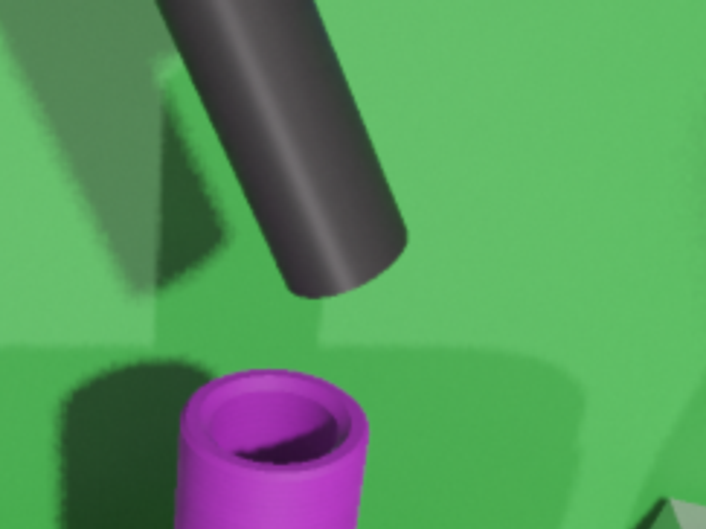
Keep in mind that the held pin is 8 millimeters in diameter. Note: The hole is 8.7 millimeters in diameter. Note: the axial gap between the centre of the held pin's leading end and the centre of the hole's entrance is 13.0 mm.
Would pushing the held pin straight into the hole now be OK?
Not yet. Tilt the held pin's rear end 26° right, pivoting on its tip. Shift the held pin 3.4 mm left and 0.9 mm farther from the camera. Then push it straight in.
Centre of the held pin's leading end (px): [345, 257]
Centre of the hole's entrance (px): [275, 418]
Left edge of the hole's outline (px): [210, 412]
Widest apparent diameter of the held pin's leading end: 134 px
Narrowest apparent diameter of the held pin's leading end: 64 px
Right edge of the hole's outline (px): [340, 424]
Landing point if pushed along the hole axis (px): [325, 431]
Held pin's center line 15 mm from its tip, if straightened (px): [374, 18]
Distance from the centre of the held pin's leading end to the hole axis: 3.5 mm
